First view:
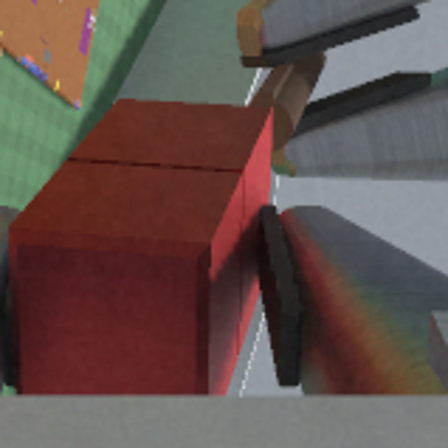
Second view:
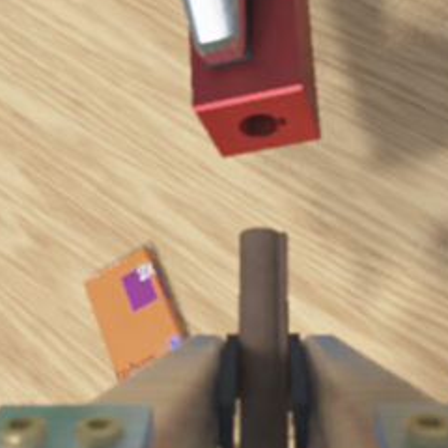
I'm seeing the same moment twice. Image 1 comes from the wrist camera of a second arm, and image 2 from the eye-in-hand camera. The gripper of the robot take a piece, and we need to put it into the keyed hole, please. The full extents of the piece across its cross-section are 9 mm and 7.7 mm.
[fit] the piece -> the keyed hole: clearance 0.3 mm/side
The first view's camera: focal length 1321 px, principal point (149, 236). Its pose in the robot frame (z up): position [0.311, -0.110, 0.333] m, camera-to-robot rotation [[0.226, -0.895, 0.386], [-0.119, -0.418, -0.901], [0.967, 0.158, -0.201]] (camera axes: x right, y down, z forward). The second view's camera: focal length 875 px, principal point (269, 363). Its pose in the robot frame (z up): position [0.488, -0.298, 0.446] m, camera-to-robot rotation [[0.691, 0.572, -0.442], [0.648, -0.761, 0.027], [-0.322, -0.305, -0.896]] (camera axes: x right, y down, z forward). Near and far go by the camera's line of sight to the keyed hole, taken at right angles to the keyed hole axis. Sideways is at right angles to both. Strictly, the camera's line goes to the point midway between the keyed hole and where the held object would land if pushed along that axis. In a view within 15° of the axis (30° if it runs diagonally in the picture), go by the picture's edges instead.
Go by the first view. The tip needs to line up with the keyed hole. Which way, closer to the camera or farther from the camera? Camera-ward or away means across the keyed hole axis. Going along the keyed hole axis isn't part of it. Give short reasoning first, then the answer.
The first view: tip at (265, 126), keyed hole at (194, 184)
The second view: tip at (259, 236), keyed hole at (259, 125)
Let g be the gap along the axis, d the offset away from the first view's camera, and s the offset to the right in the first view
s ≈ 5.1 mm
In the first view it looks 12.2 mm out along the axis: 0.37 g - 0.93 d + 0.04 s = 12.2
In the second view it looks 19.5 mm out along the axis: 0.84 g + 0.32 d - 0.44 s = 19.5
Solving: g = 26.7 mm, d = -2.3 mm
Final answer: Farther
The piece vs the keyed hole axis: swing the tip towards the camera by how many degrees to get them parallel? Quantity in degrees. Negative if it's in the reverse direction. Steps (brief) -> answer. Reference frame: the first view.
Tip at (265, 126)
50 mm back along its center line: (302, 62)
If it were straight, that would be at (301, 46)
The difference has a component of 13.9 px farther from the camera
At about 5.5 px/mm, that's 13.9 / 5.5 = 2.5 mm
Its back end leans asin(2.5 / 50) = 3° that way, so its tip points closer to the camera
Final answer: -3
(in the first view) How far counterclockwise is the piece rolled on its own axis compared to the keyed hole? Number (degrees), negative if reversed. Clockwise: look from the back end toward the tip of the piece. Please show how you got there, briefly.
Across its tip, its midline runs from (239, 125) to (292, 127)
Matched to the keyed hole, that would run from (239, 125) to (292, 128)
So it's rolled about 2° clockwise
Final answer: -2
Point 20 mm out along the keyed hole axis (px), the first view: (219, 138)
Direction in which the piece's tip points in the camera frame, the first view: [-0.21, 0.31, -0.93]
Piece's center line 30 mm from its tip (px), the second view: (260, 393)
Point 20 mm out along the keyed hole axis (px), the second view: (265, 216)
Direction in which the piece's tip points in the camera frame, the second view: [0.00, -0.96, 0.29]
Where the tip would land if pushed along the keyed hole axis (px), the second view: (251, 110)
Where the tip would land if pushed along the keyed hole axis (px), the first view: (238, 187)
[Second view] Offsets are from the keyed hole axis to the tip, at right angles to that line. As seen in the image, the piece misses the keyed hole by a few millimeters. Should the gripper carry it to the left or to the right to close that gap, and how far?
To the right, 1.3 mm
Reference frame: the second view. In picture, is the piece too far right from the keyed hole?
No
